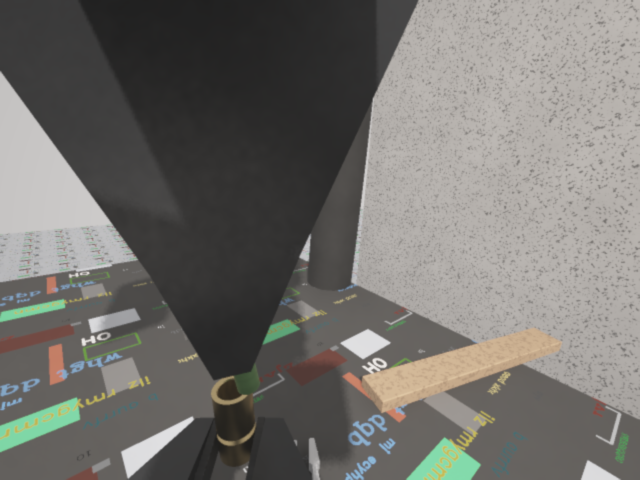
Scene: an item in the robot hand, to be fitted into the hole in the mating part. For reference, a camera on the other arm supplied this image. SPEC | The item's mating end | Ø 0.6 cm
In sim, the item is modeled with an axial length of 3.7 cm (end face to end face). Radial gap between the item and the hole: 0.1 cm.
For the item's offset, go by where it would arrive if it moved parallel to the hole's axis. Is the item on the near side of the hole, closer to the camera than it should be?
Yes
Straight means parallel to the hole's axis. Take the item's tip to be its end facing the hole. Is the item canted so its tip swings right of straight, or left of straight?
Right
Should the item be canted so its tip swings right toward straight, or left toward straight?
Left
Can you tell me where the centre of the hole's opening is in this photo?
(231, 388)
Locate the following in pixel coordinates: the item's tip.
(248, 385)
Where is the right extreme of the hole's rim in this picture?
(246, 385)
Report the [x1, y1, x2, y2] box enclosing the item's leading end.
[237, 376, 259, 394]
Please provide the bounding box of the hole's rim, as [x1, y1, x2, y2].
[217, 378, 246, 399]
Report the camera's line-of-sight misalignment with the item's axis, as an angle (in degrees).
44°
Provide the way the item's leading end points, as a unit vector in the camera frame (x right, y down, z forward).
[0.11, 0.91, 0.40]
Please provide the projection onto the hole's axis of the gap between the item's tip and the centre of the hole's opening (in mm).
3.9 mm
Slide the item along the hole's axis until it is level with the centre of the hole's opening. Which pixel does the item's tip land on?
(249, 397)
